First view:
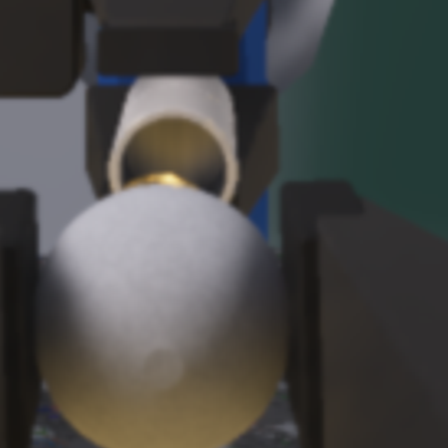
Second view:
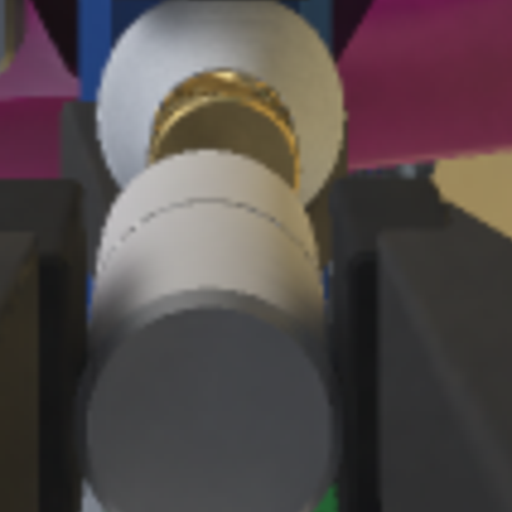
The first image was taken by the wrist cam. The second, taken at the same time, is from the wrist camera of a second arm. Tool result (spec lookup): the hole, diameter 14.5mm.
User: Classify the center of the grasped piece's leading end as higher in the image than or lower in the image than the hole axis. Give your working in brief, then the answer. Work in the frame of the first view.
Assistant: Leading end at (159, 231), hole at (173, 171)
Gap along the axis ≈ 21.9 mm
Pushed straight in, it lands at (165, 183)
Its miss has a component of 11.6 px down in the image
Scale that way ≈ 7.61 px/mm
Offset = 11.6 / 7.61 = 1.5 mm
=> Lower

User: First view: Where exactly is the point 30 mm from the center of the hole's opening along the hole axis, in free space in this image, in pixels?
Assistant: (166, 238)

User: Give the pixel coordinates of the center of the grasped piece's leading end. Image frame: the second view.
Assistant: (224, 173)

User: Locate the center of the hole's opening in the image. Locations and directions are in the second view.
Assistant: (207, 256)

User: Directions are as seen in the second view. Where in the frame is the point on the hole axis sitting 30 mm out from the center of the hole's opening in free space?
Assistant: (207, 162)

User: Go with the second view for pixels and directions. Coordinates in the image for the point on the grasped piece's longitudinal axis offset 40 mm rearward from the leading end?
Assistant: (219, 95)

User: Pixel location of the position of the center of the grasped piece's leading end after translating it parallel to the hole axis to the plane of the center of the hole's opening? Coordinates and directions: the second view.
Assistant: (227, 243)
